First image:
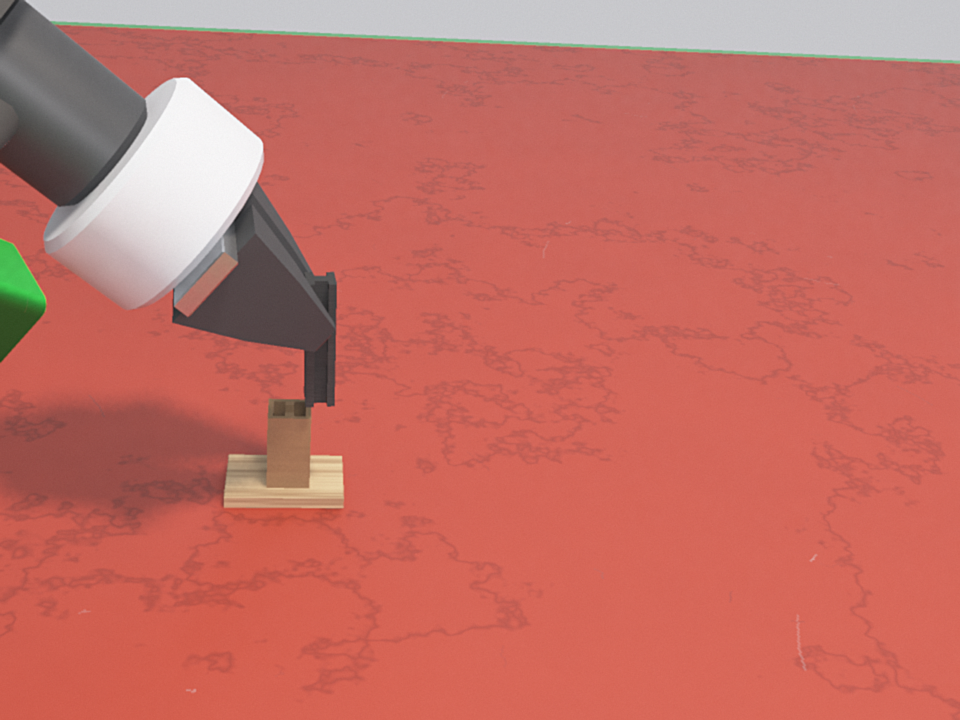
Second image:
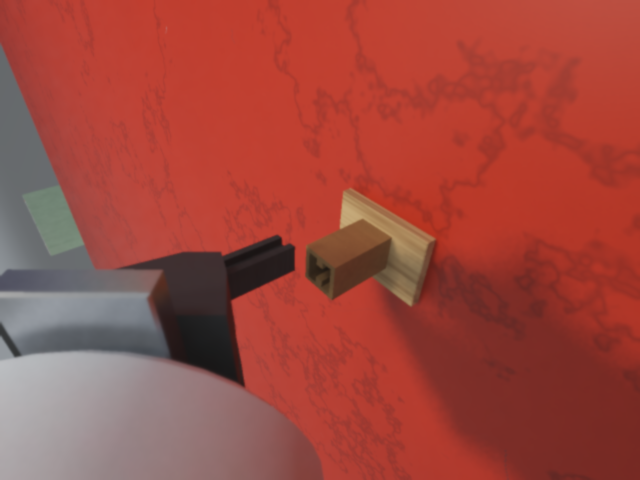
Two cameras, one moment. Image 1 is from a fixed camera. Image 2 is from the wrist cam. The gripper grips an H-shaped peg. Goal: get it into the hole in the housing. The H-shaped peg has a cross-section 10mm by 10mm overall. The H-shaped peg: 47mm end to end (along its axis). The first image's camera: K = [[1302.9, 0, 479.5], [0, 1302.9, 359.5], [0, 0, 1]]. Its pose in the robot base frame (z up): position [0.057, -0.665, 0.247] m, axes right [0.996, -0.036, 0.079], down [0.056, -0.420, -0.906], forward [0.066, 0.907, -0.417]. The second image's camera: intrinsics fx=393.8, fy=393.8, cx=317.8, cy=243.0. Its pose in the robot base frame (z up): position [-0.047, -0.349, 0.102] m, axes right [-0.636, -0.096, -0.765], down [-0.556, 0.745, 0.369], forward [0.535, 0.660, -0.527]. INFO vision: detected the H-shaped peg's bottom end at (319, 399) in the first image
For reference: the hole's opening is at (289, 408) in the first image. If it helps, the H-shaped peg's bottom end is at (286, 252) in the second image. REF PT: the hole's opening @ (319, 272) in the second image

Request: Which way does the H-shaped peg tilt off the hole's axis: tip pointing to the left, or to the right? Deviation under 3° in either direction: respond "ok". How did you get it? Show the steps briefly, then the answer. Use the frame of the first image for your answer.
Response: Tip at (319, 399)
30 mm back along its center line: (320, 323)
If it were straight, that would be at (321, 321)
The difference has a component of 1.4 px to the left
At about 2.96 px/mm, that's 1.4 / 2.96 = 0.5 mm
Its back end leans asin(0.5 / 30) = 1° that way, so its tip points to the right
So: ok

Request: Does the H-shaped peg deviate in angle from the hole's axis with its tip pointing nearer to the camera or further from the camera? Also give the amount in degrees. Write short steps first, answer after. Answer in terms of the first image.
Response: Tip at (319, 399)
30 mm back along its center line: (320, 323)
If it were straight, that would be at (321, 321)
The difference has a component of 2.0 px nearer to the camera
At about 1.17 px/mm, that's 2.0 / 1.17 = 1.7 mm
Its back end leans asin(1.7 / 30) = 3° that way, so its tip points further from the camera
So: Further, 3°

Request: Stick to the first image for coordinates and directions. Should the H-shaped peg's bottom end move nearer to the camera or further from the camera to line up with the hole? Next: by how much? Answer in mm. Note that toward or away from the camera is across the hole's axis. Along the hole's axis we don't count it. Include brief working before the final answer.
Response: The first image: tip at (319, 399), hole at (289, 408)
The second image: tip at (286, 252), hole at (319, 272)
Let g be the gap along the axis, d the offset away from the first image's camera, and s the offset to the right in the first image
s ≈ 10.2 mm
In the first image it looks 3.2 mm out along the axis: 0.89 g + 0.46 d - 0.01 s = 3.2
In the second image it looks -11.7 mm across the axis (down is positive): 0.63 d - 0.78 s = -11.7
Solving: g = 6.8 mm, d = -5.9 mm
So: Further, 5.9 mm

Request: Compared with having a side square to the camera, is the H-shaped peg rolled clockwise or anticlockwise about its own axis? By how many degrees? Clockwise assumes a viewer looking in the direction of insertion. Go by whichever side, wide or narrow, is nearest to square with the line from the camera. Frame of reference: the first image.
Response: Anticlockwise, 5°

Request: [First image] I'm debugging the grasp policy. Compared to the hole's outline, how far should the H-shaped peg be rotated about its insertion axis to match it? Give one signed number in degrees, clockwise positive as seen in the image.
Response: 5°
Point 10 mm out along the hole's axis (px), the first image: (290, 383)
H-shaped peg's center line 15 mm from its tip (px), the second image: (249, 268)
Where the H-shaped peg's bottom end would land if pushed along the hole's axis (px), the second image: (301, 245)
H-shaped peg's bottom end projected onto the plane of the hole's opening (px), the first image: (318, 417)
